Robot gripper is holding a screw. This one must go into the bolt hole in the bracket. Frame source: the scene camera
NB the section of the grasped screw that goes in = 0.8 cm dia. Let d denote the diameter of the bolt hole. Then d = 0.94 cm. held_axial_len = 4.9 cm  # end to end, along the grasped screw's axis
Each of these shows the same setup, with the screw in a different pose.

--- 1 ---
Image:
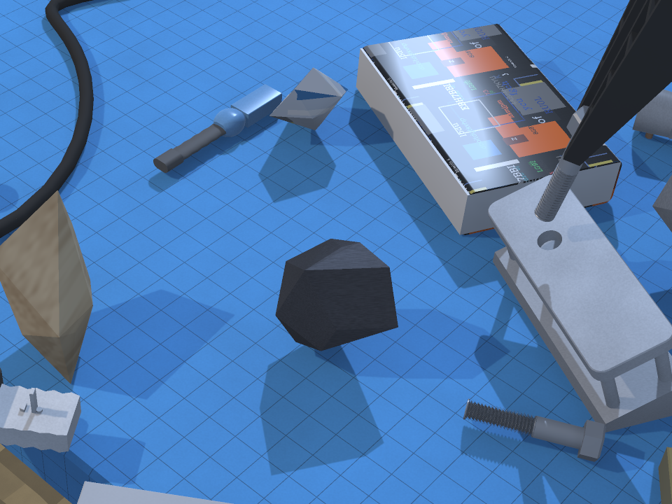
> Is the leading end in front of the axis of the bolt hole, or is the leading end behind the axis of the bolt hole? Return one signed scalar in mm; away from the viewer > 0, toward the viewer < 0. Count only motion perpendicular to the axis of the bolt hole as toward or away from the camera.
2.2
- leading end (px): x=544, y=214

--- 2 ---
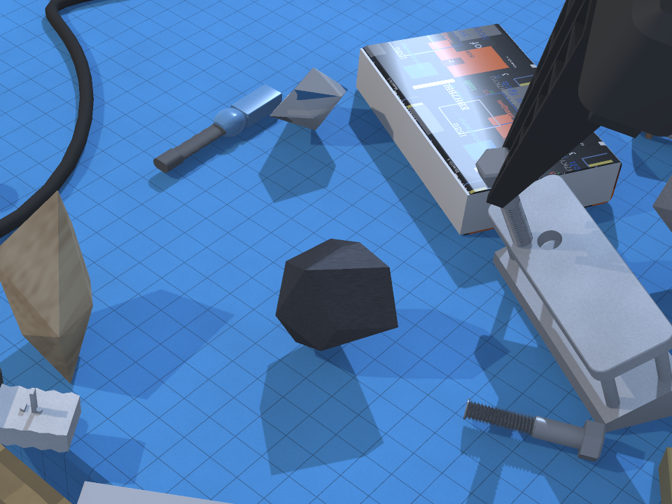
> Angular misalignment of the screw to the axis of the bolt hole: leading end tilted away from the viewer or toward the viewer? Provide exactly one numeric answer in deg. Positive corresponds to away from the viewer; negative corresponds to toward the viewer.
4
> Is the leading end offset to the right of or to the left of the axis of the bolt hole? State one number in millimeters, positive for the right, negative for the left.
-9.5
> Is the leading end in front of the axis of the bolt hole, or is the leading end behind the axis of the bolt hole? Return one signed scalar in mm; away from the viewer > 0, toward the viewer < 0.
3.3
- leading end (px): x=522, y=238

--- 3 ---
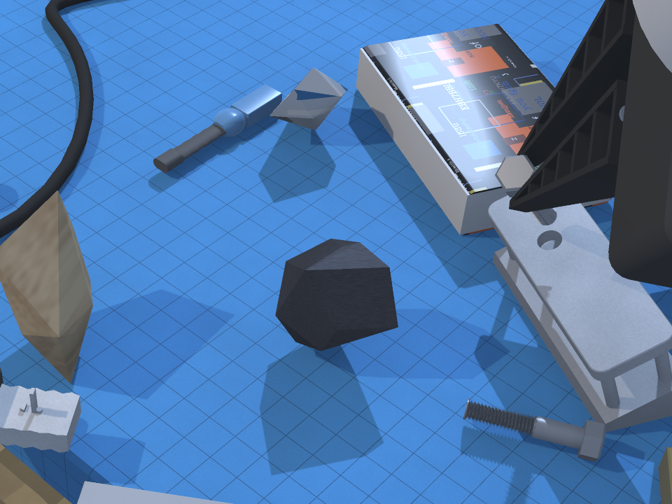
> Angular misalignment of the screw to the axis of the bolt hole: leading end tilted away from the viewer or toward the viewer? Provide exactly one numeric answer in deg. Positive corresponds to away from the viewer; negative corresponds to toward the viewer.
20
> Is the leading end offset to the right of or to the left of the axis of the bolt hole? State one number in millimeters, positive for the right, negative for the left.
1.2
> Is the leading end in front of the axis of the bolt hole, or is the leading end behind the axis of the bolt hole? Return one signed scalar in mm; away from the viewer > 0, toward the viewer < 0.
2.8
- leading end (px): x=546, y=215

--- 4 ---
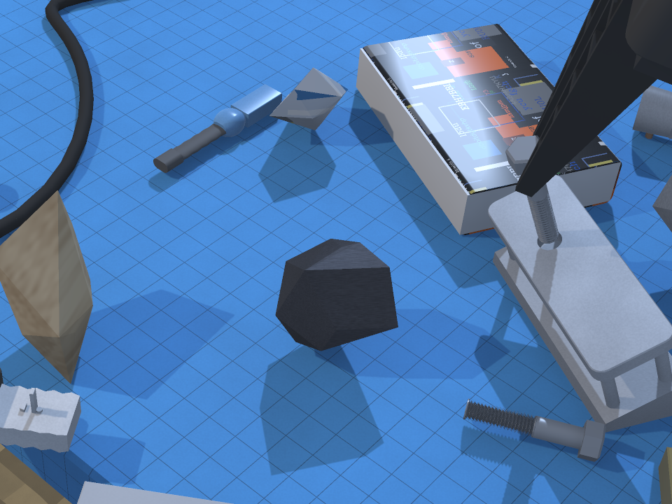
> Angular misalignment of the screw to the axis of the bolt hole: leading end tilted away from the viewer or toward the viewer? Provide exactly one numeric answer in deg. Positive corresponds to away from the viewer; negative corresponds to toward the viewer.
0
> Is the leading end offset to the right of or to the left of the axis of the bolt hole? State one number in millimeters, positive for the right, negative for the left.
0.0
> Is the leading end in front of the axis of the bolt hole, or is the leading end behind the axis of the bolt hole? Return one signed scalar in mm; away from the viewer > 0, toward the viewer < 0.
0.0
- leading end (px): x=548, y=235

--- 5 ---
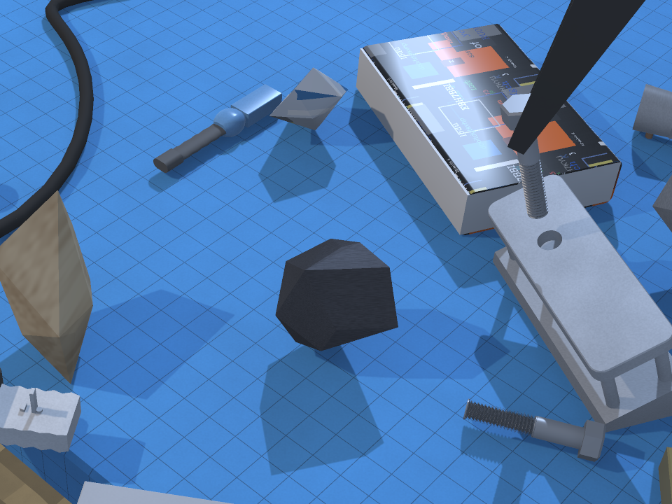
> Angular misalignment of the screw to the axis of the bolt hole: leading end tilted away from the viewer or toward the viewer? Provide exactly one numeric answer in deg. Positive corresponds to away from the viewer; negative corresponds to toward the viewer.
-11
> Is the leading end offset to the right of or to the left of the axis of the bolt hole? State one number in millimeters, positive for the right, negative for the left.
-1.6
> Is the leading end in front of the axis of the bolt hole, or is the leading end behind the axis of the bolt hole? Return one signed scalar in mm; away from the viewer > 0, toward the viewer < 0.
3.9
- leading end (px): x=537, y=212

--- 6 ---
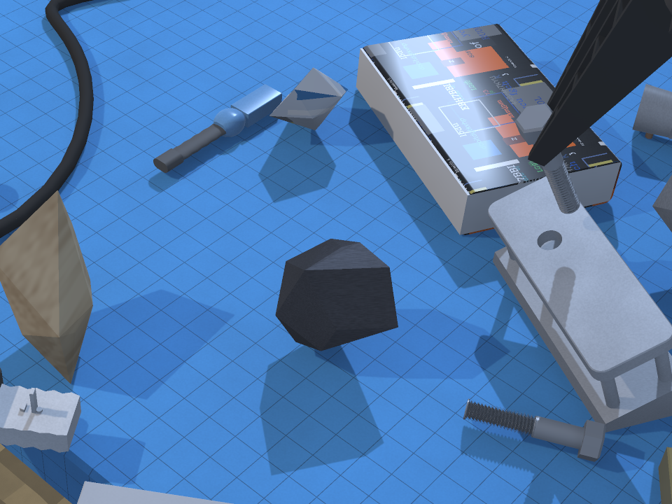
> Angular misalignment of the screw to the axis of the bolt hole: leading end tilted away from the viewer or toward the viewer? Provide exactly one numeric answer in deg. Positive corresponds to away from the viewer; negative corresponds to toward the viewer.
-1
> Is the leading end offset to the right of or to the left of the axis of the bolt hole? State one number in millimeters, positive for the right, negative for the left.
10.2
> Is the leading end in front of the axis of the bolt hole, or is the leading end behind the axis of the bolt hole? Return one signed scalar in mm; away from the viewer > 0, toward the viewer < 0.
4.9
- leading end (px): x=569, y=206

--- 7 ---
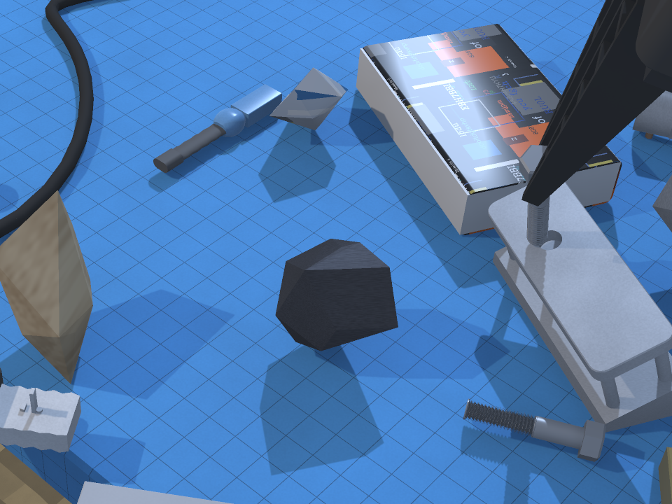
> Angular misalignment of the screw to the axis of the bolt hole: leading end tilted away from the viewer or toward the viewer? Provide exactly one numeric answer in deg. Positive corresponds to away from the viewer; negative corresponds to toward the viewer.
7
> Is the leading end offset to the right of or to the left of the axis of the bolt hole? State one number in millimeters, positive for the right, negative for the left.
-4.2
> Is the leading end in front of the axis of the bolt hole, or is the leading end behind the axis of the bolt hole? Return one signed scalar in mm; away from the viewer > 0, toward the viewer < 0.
1.8
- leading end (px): x=537, y=237

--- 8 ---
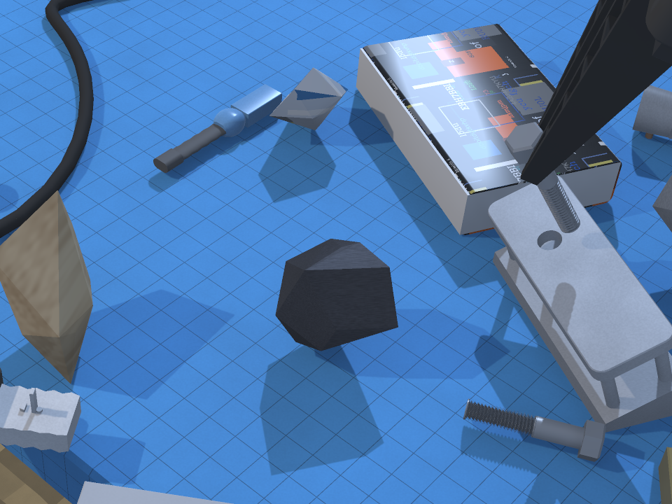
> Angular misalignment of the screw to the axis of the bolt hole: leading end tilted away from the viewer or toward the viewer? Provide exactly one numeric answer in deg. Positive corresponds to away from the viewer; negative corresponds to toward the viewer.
-4
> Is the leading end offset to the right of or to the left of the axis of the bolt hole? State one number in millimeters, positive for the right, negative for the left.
8.6
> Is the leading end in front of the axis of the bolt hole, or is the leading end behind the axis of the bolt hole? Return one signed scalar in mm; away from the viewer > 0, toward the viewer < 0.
-3.7
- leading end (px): x=570, y=225
